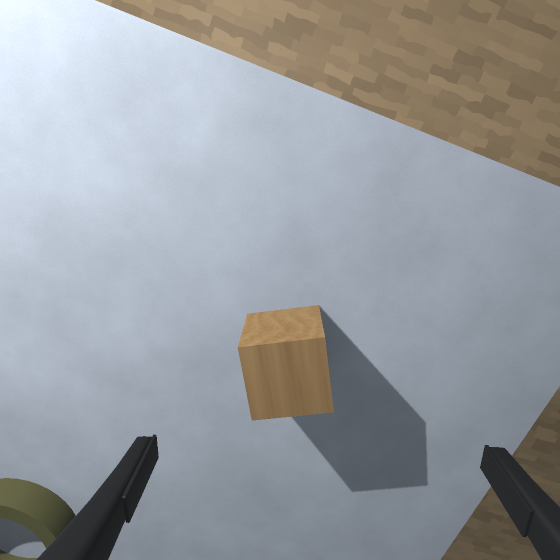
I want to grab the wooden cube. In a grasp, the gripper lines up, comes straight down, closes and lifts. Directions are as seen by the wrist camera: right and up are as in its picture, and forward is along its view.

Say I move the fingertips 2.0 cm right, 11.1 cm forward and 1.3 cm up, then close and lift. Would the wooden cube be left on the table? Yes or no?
Yes
